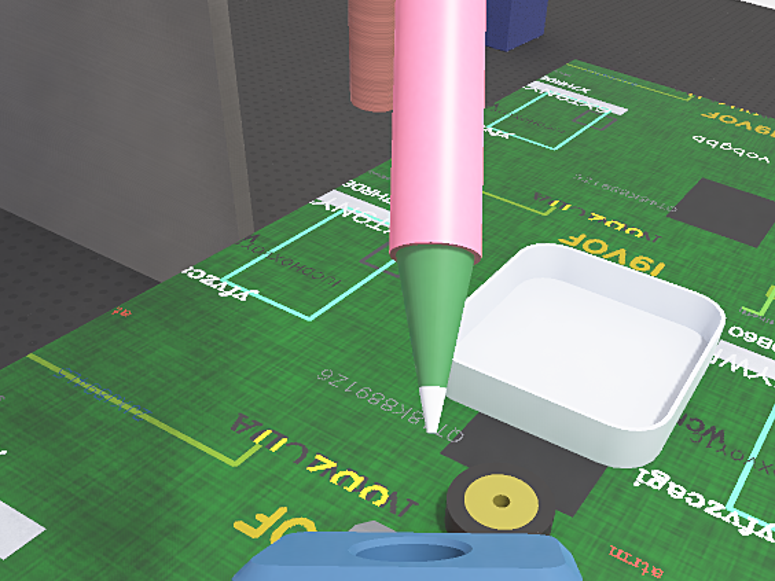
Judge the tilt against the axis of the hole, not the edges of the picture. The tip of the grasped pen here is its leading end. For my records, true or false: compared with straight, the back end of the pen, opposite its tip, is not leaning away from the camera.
False

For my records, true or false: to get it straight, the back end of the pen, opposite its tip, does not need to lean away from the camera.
True

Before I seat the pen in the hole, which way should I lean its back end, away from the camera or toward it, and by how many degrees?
Toward the camera, by 8 degrees.

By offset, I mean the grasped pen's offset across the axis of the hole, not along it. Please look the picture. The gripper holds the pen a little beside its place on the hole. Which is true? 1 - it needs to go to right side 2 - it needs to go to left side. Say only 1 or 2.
2

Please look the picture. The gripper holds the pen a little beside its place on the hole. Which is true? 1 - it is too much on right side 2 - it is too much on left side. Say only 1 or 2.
1
